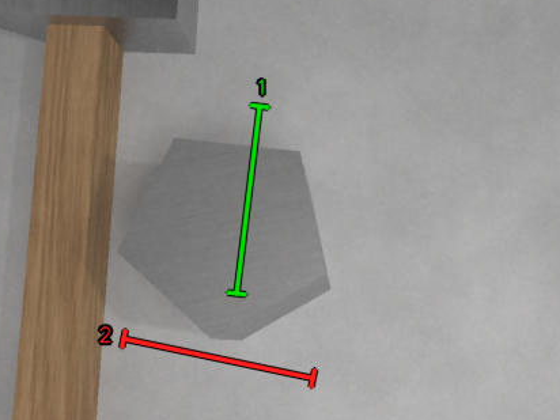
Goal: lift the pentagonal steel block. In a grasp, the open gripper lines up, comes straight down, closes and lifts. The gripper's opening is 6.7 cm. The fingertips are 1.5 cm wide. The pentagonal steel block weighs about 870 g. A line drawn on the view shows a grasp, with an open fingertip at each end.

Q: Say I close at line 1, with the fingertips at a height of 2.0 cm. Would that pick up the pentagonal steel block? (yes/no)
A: no
